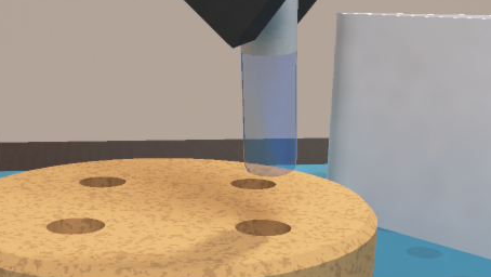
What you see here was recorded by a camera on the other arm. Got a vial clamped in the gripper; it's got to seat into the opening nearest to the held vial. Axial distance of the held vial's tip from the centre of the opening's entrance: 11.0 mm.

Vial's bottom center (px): (270, 168)
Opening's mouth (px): (263, 227)
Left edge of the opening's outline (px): (234, 226)
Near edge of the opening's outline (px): (262, 236)
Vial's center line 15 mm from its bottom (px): (269, 89)
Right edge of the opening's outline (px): (291, 228)
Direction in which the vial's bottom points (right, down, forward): [0.02, 0.88, 0.47]
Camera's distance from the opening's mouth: 13.9 cm
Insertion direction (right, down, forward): [-0.03, 0.93, 0.37]
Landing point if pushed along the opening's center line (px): (268, 224)
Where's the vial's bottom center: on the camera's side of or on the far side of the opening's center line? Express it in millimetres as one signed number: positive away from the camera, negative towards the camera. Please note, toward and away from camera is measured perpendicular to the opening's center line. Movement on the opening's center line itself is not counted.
+2.3
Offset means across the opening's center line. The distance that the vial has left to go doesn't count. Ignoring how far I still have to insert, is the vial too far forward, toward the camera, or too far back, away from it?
It's too far back.
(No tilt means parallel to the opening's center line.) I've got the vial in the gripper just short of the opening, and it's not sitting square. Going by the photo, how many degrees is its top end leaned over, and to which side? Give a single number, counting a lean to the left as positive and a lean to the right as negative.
3°
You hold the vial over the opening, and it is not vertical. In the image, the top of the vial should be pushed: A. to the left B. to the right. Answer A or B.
B
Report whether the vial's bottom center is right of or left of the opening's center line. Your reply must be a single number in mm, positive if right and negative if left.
+1.0
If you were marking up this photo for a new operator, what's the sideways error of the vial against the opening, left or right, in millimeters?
Right, 1.0 mm
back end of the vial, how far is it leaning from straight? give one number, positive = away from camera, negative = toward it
-7°
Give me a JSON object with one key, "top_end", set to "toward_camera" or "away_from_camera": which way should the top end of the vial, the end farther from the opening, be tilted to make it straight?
{"top_end": "away_from_camera"}
